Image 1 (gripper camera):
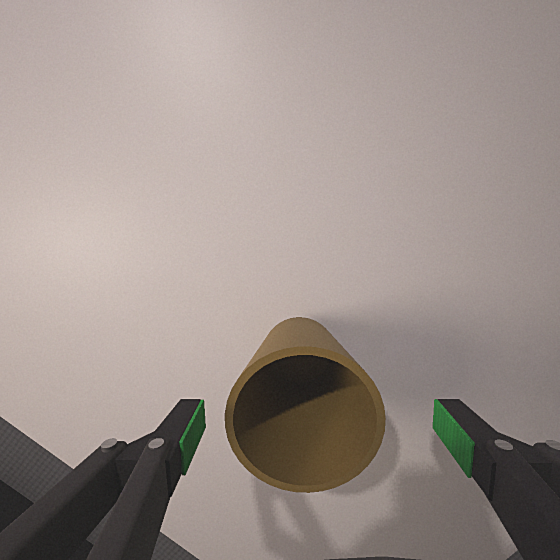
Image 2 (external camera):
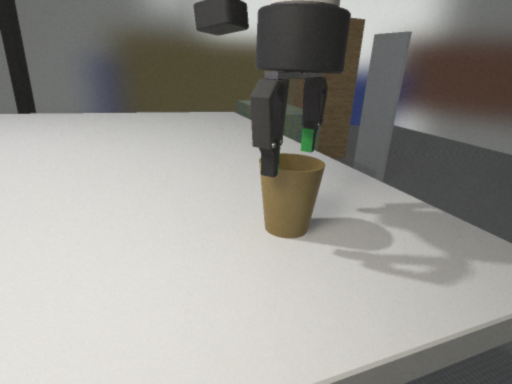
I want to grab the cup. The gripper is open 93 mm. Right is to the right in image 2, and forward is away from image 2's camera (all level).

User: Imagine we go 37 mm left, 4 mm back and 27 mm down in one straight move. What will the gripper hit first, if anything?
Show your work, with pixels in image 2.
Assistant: Path of the gripper's tip: (290, 161) to (252, 186)
Height above the table: 72 mm to 45 mm
Nothing is in the way.
Answer: Nothing
